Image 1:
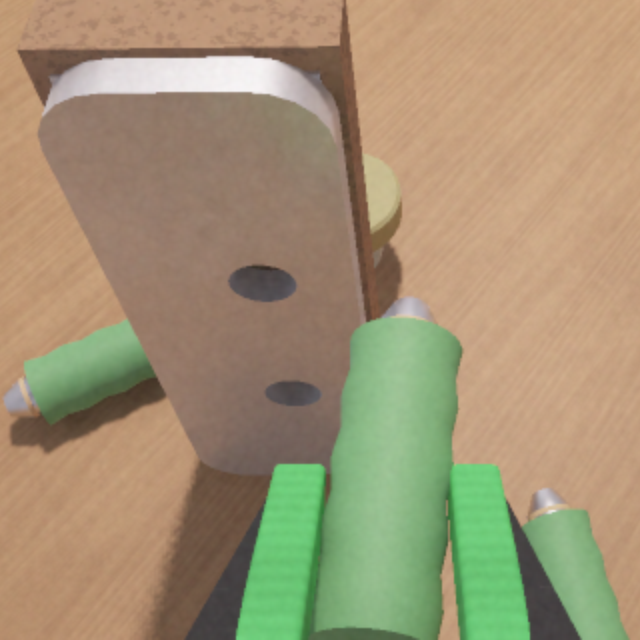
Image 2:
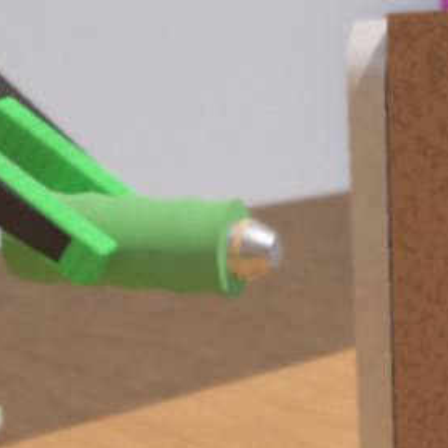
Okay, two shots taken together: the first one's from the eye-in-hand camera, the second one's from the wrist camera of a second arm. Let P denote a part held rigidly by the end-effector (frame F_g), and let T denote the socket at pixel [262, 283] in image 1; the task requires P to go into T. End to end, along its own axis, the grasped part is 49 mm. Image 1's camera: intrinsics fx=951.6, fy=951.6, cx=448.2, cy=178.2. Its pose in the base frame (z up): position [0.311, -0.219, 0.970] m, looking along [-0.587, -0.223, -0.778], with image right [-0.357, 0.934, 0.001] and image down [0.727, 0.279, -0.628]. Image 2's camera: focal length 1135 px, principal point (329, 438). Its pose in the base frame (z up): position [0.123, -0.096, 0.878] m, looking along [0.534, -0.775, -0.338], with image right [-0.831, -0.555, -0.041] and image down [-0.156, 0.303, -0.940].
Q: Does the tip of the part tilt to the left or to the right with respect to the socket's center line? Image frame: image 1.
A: Right
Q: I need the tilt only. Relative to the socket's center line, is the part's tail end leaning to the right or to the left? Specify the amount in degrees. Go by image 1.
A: Left, 5°
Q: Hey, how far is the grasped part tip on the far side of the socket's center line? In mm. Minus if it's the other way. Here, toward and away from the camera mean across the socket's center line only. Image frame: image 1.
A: -13.8
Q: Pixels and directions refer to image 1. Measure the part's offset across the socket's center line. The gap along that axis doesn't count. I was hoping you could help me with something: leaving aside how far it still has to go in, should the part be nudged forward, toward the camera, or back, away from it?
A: back
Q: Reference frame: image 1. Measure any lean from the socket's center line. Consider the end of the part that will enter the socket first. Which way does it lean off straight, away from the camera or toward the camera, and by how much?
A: Away from the camera, 2°
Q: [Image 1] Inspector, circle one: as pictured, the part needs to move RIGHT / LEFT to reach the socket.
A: Left
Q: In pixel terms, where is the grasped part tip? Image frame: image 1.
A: (411, 307)
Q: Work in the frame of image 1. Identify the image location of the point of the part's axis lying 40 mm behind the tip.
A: (380, 569)
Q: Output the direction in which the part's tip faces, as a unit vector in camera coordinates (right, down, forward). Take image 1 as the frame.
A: [0.07, -0.75, 0.66]
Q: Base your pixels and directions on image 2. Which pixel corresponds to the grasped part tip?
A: (275, 251)
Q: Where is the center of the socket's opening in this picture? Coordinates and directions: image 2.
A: (369, 280)
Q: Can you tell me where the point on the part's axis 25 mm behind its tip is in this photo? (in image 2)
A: (143, 243)
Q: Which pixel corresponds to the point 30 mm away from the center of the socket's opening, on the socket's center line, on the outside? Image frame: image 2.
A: (221, 280)
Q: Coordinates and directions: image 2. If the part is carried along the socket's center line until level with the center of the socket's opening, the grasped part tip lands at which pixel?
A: (341, 251)
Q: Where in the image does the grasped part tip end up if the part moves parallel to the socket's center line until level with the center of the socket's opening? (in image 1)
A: (411, 246)
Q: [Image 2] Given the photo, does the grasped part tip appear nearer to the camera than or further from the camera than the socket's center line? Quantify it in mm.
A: Nearer, 27.4 mm
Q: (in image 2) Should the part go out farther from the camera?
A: Yes
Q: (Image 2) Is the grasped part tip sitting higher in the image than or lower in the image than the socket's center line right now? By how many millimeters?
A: Higher, 5.2 mm
